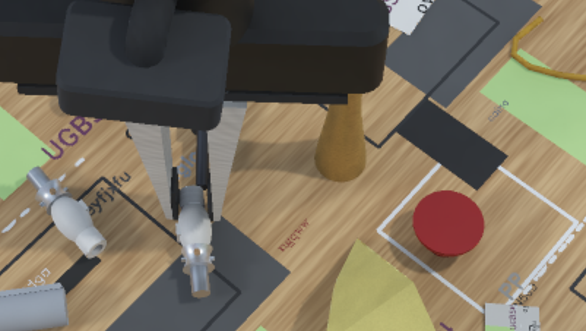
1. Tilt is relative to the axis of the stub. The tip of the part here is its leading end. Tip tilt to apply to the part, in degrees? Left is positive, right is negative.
-6°
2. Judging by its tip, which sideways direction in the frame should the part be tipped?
Right
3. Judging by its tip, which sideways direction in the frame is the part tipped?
Left
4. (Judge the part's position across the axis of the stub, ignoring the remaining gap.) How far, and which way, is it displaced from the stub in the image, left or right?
5 mm left
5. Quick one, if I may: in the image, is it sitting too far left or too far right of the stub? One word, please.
left
